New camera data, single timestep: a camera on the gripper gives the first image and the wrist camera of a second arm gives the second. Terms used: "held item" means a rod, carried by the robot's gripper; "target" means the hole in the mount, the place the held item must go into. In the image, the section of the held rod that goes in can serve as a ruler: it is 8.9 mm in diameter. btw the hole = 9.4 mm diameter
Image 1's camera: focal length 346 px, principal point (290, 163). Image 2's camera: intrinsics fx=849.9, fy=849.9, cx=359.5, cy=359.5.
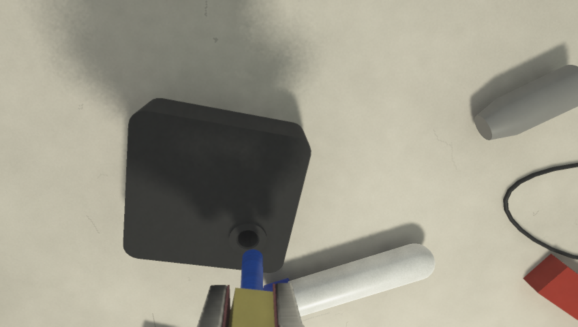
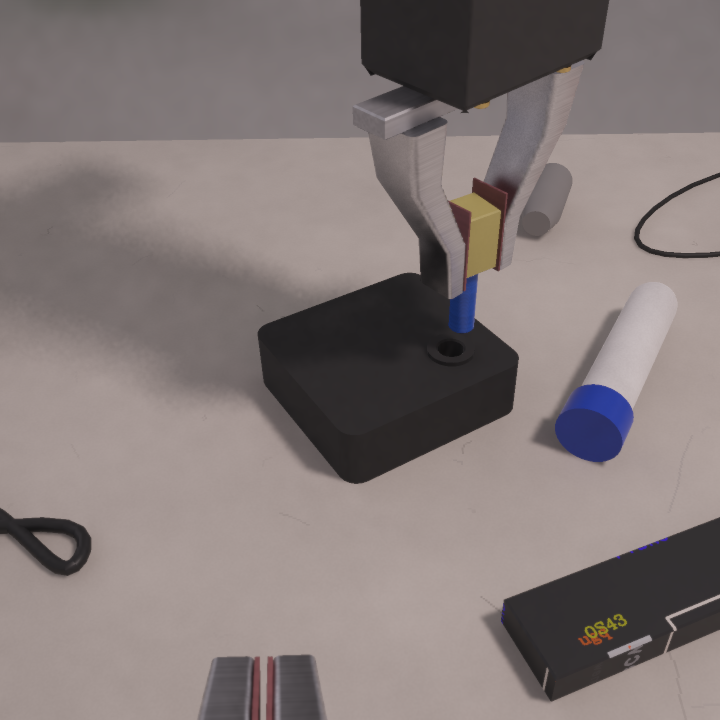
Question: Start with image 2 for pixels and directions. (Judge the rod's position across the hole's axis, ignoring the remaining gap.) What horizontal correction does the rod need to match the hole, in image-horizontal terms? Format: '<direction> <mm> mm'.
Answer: left 3.2 mm

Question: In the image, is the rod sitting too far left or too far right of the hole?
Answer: Right

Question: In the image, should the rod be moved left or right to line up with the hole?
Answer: Left
